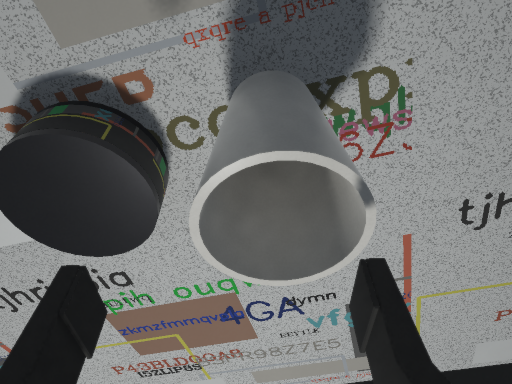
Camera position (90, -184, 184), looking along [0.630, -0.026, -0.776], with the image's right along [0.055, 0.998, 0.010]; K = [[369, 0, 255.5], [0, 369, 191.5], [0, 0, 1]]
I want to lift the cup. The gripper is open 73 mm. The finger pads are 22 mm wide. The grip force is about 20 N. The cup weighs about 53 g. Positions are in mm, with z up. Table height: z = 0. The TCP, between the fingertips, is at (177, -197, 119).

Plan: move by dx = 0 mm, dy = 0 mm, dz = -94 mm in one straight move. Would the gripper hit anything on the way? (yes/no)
yes

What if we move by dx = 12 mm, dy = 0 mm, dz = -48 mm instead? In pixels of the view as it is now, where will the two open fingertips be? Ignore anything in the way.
(145, 208) and (324, 203)

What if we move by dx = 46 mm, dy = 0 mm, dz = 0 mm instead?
(139, 366) and (339, 362)

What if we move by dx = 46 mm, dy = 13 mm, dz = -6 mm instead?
(177, 348) and (371, 344)
